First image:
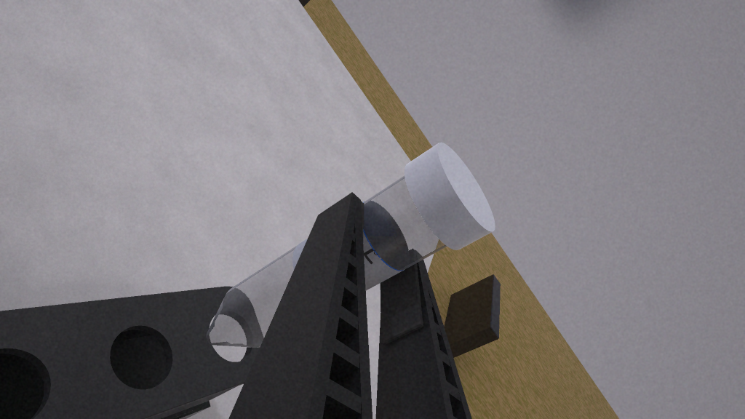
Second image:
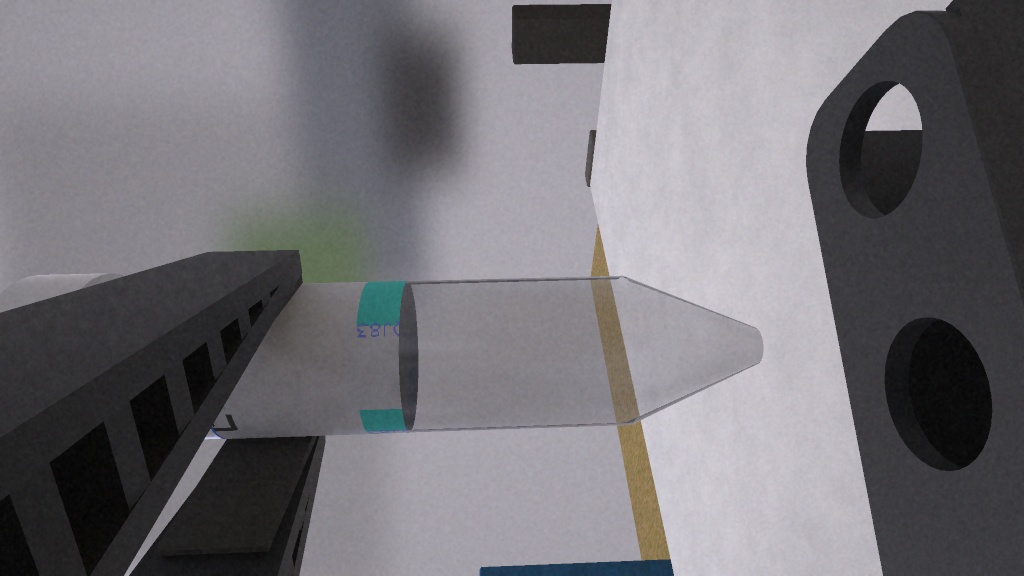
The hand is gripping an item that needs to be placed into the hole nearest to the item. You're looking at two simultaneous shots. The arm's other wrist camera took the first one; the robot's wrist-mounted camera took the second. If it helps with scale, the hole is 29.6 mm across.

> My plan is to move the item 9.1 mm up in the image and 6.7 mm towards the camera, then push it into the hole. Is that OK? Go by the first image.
Yes. It's already straight, so go ahead.

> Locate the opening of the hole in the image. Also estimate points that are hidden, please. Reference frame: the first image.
[143, 356]

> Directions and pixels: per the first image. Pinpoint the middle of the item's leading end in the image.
[212, 337]

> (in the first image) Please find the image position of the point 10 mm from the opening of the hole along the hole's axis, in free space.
[155, 348]

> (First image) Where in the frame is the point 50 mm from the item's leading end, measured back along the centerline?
[292, 290]

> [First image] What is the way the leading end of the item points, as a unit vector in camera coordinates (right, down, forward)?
[-0.77, 0.49, 0.41]

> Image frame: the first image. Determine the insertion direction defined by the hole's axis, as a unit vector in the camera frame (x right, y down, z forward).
[-0.77, 0.49, 0.41]

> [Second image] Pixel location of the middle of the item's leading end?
[755, 345]

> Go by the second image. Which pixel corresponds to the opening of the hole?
[931, 392]

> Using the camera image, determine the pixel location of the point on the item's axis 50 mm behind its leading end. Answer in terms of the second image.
[489, 353]

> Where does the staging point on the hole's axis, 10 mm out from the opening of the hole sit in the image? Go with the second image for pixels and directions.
[882, 394]

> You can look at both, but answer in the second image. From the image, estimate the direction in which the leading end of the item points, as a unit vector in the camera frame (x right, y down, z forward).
[1.00, -0.03, 0.04]

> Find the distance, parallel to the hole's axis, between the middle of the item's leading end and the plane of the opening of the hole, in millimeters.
36.5 mm

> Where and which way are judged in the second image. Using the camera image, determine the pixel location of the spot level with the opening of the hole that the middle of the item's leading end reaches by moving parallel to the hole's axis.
[945, 340]

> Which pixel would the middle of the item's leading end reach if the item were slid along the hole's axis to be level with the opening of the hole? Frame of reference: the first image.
[164, 366]

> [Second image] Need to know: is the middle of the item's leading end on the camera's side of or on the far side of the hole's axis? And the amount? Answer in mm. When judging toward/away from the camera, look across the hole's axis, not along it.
camera's side, 5.4 mm

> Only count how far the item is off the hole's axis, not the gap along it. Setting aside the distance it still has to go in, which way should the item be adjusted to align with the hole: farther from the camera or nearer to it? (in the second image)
Farther
